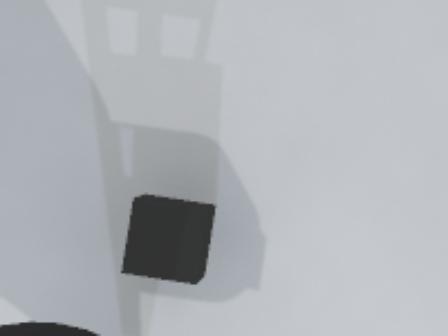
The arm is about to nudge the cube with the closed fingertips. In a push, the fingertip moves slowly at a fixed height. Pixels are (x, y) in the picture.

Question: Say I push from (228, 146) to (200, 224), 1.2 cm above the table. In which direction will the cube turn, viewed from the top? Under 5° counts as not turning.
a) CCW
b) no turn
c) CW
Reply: c
